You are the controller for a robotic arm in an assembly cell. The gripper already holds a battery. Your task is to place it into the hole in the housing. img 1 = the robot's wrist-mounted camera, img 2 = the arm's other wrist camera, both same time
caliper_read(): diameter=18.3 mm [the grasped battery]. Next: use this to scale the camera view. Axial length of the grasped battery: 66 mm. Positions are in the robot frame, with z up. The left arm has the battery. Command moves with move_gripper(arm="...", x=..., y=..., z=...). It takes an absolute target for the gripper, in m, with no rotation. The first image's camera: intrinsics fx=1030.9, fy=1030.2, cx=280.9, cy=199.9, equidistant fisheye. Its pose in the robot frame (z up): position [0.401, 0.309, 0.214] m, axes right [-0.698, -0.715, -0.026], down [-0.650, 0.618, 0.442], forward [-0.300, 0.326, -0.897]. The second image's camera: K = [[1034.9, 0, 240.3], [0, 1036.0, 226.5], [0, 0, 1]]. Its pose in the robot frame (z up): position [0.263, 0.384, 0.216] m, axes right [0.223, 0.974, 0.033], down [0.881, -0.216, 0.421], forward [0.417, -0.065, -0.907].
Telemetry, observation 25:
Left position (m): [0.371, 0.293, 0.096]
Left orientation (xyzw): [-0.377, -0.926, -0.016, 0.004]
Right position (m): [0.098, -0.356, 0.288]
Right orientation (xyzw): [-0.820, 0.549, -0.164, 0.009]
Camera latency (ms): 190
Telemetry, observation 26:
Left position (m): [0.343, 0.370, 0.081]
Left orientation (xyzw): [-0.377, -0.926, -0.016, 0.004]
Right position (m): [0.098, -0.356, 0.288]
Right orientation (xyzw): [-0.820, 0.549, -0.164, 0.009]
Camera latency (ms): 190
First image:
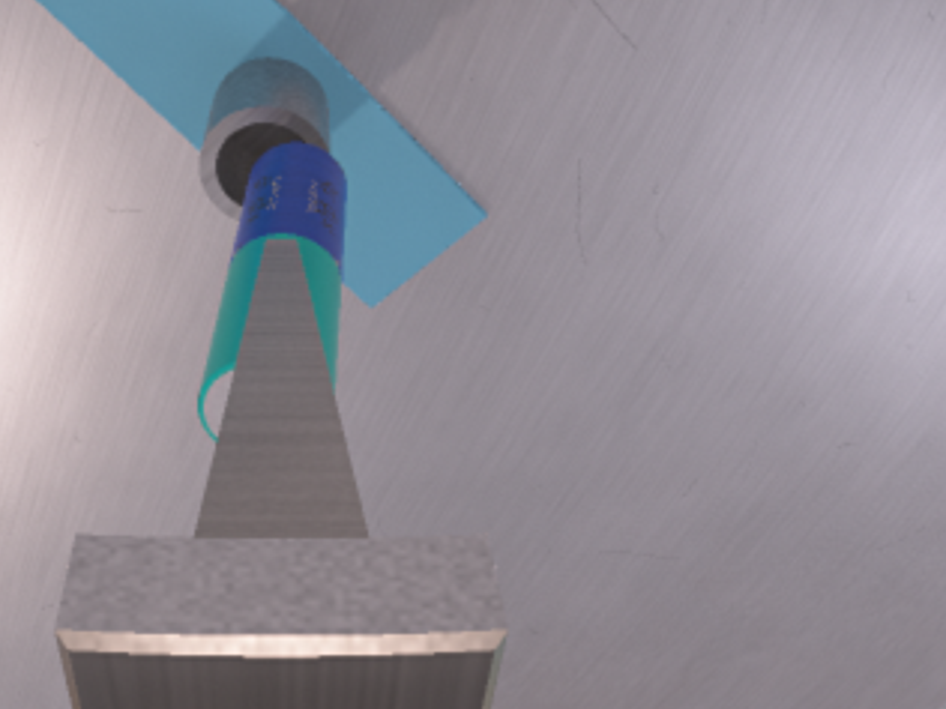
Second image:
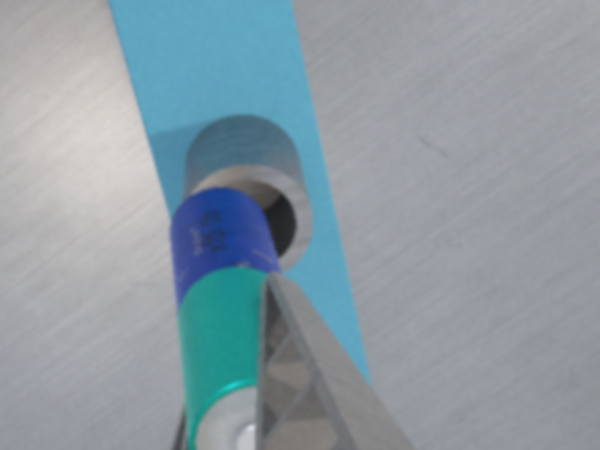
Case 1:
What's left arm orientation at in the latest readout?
[-0.377, -0.926, -0.016, 0.004]

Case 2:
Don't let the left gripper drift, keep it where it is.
move_gripper(arm="left", x=0.343, y=0.370, z=0.081)
